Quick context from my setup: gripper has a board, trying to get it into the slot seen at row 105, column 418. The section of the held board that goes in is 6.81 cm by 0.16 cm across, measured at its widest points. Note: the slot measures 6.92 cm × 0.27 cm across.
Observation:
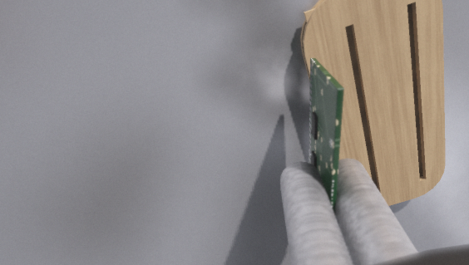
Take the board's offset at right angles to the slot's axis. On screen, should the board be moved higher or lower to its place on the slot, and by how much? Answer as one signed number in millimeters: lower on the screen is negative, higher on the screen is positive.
+15.8 mm
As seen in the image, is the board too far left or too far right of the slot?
Too far left
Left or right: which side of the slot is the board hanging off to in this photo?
left
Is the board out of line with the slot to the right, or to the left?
left
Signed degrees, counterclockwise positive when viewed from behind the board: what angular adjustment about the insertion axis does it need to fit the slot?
+15
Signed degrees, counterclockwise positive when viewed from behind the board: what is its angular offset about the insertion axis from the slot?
-15
